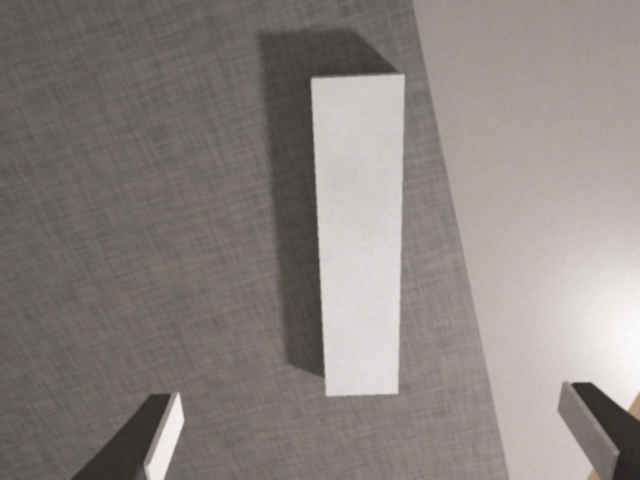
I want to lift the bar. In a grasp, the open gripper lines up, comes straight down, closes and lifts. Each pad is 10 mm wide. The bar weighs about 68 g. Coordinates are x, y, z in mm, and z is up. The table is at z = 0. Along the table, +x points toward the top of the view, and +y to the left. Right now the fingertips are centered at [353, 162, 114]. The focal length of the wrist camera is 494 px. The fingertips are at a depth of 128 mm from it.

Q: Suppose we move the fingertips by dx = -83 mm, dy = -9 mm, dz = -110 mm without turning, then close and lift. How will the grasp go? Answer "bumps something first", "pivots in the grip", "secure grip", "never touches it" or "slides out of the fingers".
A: secure grip

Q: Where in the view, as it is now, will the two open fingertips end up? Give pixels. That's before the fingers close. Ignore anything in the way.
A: [269, 386] and [454, 381]

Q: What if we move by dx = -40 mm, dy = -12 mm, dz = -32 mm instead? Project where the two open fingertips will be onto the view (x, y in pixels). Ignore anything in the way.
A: [251, 435] and [531, 427]

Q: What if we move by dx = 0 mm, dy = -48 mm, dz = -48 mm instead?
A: [352, 311] and [633, 303]

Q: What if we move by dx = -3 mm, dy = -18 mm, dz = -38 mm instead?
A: [266, 335] and [561, 327]

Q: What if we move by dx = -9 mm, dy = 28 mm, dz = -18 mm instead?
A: [106, 387] and [431, 377]
